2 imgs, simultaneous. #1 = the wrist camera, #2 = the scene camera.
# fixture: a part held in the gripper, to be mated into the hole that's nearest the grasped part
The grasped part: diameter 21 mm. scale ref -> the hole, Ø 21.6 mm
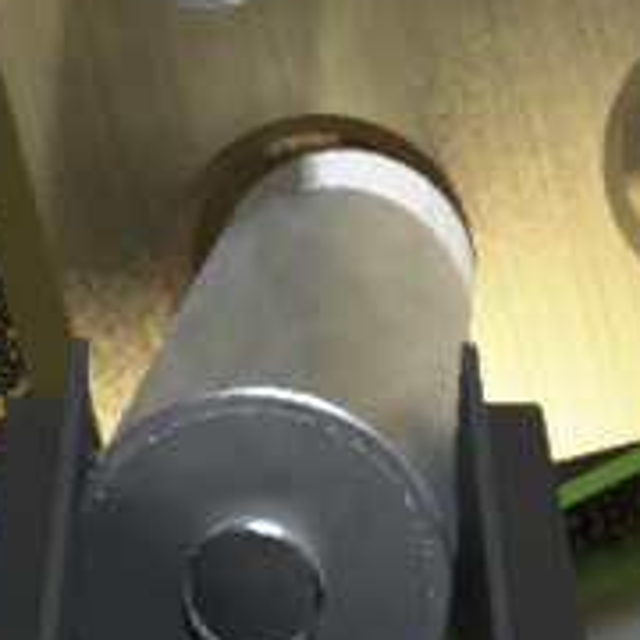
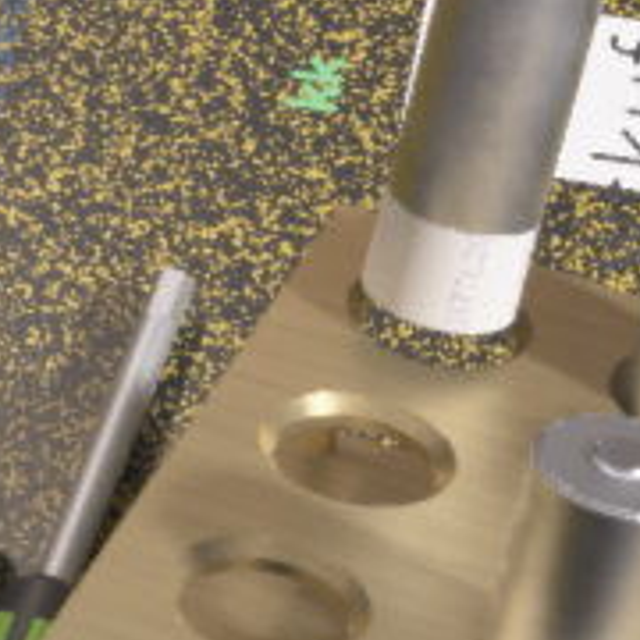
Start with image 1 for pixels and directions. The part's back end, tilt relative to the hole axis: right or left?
Left

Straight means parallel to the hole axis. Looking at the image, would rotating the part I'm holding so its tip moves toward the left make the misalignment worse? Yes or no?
No

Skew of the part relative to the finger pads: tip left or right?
Right
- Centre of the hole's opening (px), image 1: [320, 266]
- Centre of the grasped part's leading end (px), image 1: [345, 277]
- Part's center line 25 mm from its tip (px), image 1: [321, 358]
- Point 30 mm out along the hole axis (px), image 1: [332, 359]
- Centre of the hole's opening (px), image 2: [439, 316]
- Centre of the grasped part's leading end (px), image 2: [437, 298]
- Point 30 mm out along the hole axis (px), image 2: [484, 123]
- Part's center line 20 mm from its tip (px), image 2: [474, 164]
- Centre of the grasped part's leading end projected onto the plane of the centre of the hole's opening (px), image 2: [432, 321]
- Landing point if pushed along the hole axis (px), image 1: [343, 267]
